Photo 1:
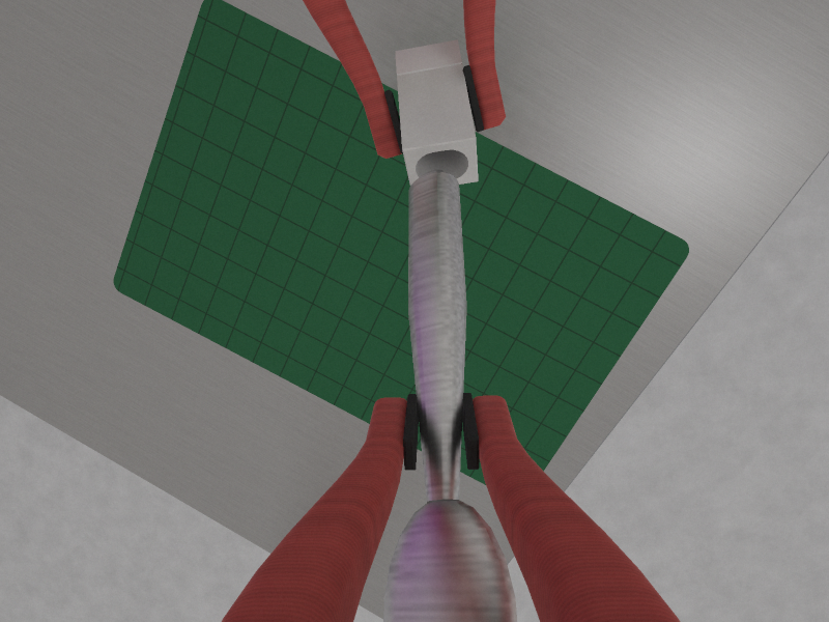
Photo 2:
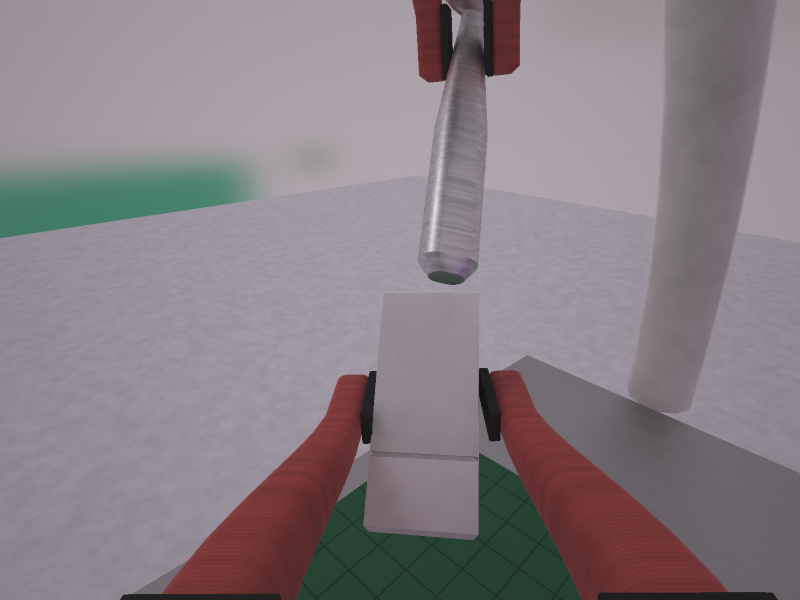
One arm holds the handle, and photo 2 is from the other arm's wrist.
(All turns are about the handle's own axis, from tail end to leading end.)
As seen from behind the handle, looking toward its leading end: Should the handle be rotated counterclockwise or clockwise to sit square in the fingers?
clockwise
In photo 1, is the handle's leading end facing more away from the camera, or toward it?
away
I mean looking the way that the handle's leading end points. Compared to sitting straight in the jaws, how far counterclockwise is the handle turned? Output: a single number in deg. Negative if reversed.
27
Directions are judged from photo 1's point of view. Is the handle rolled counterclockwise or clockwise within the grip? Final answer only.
counterclockwise
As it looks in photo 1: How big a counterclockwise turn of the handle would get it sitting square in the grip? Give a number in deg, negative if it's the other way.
-27
